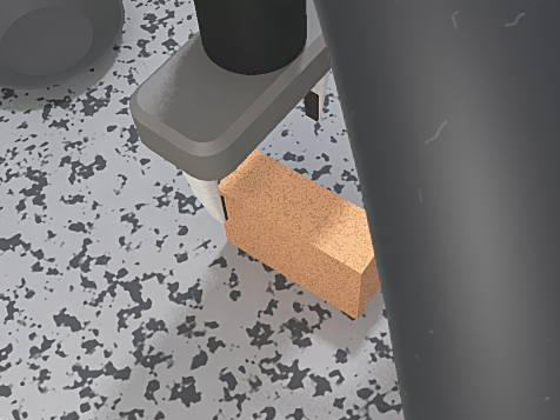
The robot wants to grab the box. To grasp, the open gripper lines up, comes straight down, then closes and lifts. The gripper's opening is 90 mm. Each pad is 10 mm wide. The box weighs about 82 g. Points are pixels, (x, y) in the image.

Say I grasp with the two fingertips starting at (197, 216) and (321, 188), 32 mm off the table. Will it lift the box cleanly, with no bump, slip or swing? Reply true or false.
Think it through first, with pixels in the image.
Way in: clear.
The fingers overlap it by 41 mm from their tips.
They meet a corner or a slope.
That's too steep for friction to hold.
Answer: false
